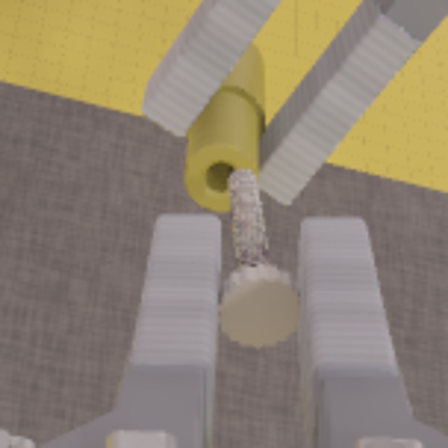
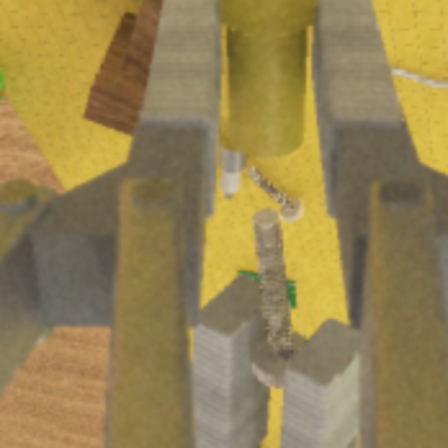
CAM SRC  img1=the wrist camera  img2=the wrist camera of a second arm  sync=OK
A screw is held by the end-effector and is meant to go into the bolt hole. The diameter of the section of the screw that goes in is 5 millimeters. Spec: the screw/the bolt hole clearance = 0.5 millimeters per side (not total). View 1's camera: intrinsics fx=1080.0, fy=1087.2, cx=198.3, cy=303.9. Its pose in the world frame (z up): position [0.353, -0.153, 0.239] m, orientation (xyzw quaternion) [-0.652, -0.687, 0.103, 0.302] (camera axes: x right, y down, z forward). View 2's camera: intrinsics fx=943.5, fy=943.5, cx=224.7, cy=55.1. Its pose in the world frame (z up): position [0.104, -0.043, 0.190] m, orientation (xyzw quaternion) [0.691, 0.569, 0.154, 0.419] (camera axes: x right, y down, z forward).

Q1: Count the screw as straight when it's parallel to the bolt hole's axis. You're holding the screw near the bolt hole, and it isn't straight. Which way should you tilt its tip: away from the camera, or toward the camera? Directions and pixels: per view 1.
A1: away
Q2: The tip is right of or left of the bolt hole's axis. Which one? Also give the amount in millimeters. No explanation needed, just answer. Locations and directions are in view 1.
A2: 3.7 mm right
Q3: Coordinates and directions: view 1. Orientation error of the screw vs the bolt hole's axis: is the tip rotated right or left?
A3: Left
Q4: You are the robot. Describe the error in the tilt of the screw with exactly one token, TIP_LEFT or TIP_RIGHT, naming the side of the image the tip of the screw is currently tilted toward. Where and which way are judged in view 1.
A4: TIP_LEFT
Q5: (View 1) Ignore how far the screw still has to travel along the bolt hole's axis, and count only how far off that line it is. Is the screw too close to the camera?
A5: Yes.
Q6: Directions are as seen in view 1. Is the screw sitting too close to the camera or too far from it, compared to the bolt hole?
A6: Too close
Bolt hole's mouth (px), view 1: (221, 179)
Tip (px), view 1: (242, 181)
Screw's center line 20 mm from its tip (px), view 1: (251, 248)
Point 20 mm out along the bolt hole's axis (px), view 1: (217, 234)
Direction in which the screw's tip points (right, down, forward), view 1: [-0.03, -0.59, 0.81]
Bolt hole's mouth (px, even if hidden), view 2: (266, 137)
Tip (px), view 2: (266, 216)
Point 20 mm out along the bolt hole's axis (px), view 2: (265, 227)
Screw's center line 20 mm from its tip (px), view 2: (275, 301)
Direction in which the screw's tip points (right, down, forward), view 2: [-0.11, -0.87, -0.48]
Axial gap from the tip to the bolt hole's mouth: 12.0 mm
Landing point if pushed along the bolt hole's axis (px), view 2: (266, 160)
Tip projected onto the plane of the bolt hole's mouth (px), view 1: (243, 150)
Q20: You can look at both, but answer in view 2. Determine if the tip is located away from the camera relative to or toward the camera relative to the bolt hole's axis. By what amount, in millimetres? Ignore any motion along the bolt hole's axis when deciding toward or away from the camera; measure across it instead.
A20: 6.8 mm toward
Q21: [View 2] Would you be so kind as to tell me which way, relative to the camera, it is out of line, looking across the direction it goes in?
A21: Toward the camera
